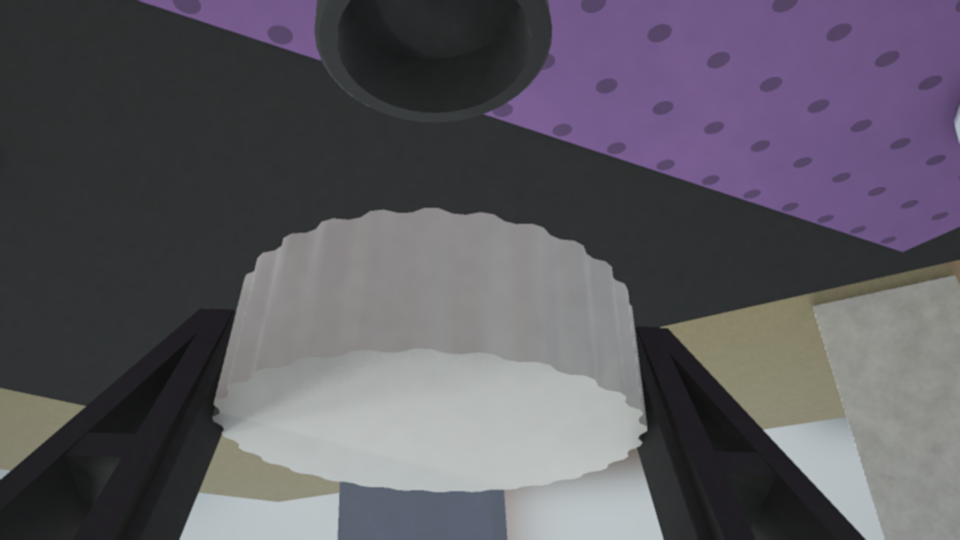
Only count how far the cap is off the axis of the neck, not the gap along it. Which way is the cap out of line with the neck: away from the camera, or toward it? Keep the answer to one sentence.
It is out of line toward the camera.
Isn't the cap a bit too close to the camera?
Yes
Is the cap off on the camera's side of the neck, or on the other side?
the camera's side
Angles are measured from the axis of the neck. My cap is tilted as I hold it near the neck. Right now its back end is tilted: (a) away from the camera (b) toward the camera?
b
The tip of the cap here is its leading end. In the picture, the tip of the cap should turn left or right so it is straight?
left
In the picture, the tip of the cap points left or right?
right
